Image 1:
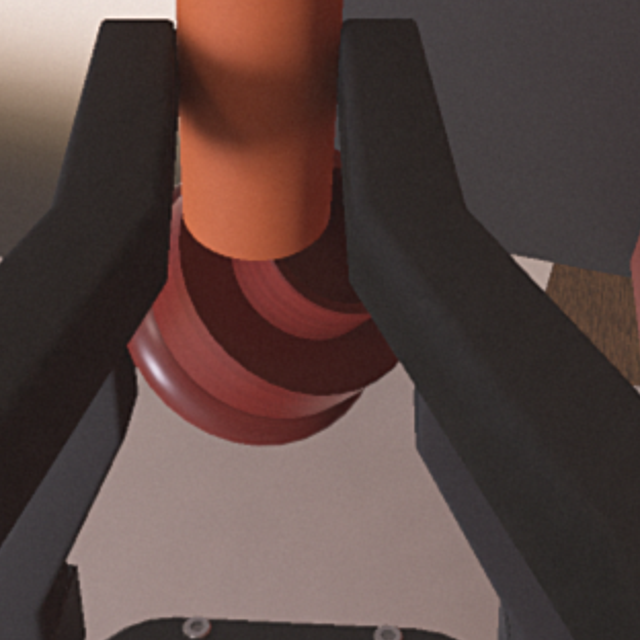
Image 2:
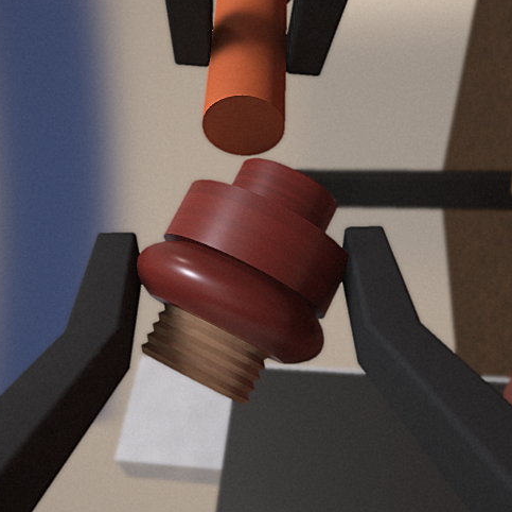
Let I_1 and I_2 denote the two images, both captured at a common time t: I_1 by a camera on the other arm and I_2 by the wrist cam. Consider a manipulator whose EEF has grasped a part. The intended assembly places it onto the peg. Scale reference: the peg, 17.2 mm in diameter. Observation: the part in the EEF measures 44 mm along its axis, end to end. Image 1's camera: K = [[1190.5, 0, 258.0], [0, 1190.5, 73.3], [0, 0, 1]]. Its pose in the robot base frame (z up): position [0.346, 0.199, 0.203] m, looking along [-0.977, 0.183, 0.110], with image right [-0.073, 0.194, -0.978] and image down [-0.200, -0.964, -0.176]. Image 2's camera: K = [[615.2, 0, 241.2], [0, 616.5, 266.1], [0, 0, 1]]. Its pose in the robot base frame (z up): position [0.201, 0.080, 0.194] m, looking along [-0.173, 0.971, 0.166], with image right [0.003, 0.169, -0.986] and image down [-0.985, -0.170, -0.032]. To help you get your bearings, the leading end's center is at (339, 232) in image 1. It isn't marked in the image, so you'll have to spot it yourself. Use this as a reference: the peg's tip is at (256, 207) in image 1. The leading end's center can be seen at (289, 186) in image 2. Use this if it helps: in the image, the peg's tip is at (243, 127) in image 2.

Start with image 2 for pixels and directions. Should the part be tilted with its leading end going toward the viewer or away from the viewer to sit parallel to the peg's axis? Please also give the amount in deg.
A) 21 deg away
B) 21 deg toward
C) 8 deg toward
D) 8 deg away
A

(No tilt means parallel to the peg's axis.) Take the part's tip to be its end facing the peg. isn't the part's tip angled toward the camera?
yes

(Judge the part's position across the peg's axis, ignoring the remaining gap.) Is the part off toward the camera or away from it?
away

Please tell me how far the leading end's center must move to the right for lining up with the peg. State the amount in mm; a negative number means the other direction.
-10.1
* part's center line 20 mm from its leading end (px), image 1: (275, 284)
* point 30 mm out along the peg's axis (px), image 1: (253, 375)
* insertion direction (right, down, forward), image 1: [0.01, -0.81, -0.59]
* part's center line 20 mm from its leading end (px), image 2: (246, 271)
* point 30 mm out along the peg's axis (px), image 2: (235, 247)
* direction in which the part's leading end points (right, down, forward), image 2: [0.45, -0.88, 0.16]
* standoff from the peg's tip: 9.6 mm
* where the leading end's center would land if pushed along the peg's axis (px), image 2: (290, 151)
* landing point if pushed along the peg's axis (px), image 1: (343, 175)

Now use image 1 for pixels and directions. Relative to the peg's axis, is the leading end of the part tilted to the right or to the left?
right

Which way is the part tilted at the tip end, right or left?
Right
